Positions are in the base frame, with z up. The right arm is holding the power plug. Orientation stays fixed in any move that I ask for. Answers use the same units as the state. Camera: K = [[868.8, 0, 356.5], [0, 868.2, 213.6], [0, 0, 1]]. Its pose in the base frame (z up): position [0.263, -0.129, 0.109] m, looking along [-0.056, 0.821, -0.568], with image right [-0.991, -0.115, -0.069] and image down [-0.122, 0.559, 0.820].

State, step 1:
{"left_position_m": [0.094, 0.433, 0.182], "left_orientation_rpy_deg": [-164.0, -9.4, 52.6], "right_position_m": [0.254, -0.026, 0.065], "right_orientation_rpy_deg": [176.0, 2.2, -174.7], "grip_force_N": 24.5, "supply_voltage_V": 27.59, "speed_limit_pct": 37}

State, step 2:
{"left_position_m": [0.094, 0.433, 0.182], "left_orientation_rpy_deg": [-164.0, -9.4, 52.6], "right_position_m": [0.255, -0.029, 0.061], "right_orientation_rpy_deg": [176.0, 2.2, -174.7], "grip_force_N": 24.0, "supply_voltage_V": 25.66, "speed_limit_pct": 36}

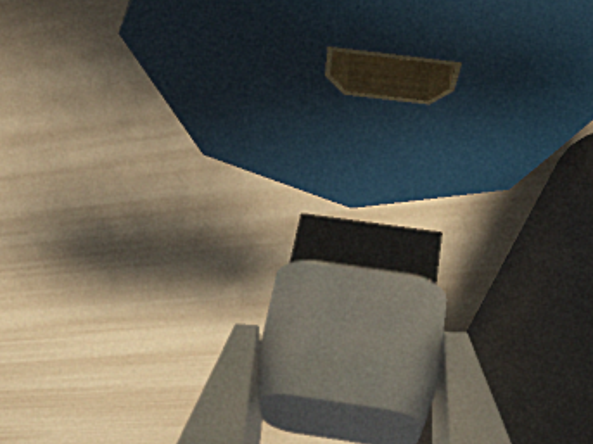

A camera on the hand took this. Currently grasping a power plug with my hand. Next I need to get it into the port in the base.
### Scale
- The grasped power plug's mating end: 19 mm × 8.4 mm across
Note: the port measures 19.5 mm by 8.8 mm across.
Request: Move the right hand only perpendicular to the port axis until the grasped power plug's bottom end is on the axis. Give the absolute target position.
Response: [0.253, -0.027, 0.061]
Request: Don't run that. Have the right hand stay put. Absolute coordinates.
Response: [0.255, -0.029, 0.061]
